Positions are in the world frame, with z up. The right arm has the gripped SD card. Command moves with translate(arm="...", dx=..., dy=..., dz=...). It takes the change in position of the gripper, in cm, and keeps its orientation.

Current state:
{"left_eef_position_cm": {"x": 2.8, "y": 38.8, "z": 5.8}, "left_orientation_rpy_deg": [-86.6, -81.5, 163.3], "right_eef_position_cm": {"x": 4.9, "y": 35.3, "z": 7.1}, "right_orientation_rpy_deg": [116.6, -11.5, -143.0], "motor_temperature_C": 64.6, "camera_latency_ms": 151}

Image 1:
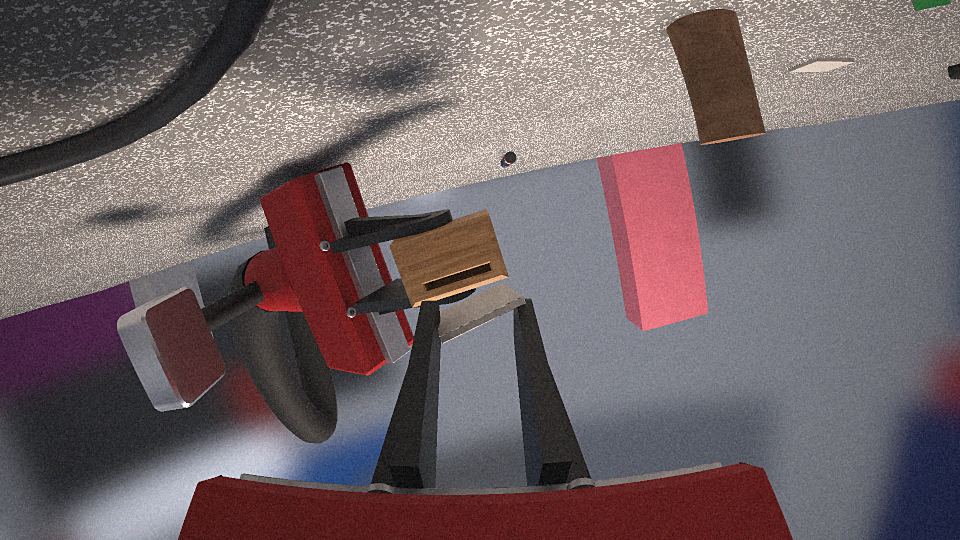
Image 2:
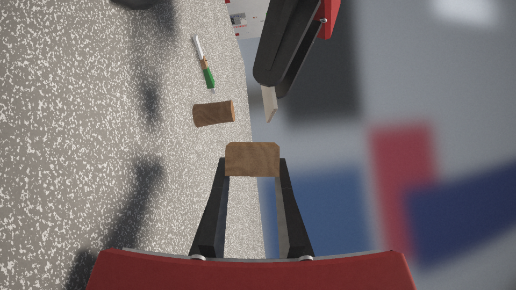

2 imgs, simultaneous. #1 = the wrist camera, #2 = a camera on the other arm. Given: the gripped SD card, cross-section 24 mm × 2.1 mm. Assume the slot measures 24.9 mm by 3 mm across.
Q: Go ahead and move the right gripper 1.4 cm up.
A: translate(arm="right", dx=0.0, dy=0.0, dz=1.4)
